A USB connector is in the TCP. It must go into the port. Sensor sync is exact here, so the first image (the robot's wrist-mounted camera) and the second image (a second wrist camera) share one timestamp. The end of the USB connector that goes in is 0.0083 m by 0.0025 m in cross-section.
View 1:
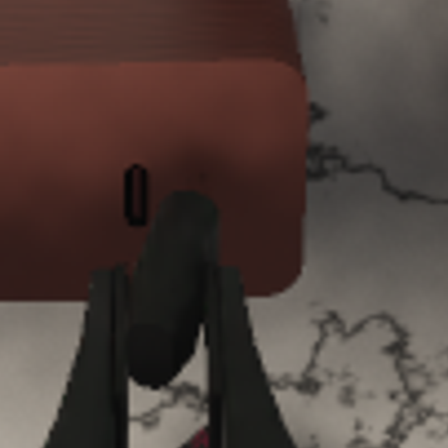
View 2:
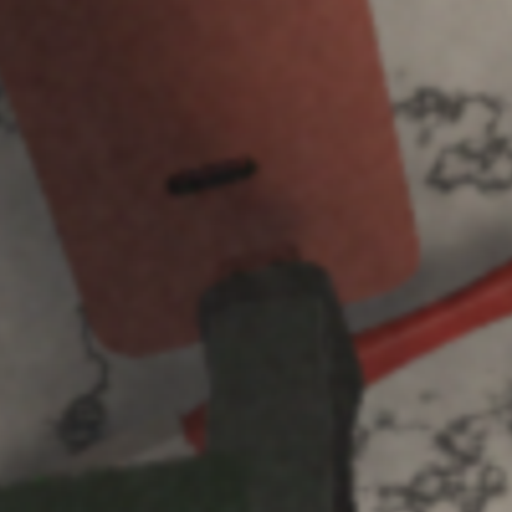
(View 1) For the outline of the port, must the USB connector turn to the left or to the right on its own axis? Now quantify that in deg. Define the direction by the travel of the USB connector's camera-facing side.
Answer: 0 deg

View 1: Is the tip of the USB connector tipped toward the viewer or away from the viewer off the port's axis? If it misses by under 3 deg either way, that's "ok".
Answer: ok

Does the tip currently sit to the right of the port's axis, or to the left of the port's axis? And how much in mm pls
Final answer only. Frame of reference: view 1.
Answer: Right, 7.4 mm

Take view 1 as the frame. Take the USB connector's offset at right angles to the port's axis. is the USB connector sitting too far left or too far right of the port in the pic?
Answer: too far right

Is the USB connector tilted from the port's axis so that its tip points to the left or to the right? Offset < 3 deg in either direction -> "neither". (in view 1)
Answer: Right

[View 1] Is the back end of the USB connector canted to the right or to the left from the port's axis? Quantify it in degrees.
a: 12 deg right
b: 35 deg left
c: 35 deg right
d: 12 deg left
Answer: d

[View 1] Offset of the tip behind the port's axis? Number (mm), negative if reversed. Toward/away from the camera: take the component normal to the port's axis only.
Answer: -1.9

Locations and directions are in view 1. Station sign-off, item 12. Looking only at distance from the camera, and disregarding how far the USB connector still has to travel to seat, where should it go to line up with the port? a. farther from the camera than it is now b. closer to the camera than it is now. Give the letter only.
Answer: a

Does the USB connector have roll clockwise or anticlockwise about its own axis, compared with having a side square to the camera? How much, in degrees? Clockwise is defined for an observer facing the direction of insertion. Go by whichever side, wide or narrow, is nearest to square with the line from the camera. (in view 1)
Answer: Anticlockwise, 16 deg
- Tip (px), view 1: (201, 202)
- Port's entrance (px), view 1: (136, 196)
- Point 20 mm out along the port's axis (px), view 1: (135, 300)
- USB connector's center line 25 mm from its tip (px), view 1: (156, 335)
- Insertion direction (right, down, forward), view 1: [-0.01, -0.43, 0.90]
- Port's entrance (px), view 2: (211, 176)
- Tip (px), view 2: (255, 261)
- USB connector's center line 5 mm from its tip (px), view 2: (262, 288)
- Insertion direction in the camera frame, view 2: [-0.16, -0.54, 0.83]
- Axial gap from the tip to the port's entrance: 4.4 mm
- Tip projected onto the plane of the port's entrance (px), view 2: (248, 231)
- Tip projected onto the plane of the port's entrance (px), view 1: (200, 181)

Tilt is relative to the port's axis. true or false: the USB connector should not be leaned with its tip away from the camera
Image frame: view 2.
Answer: true

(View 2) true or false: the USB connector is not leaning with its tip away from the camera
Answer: false
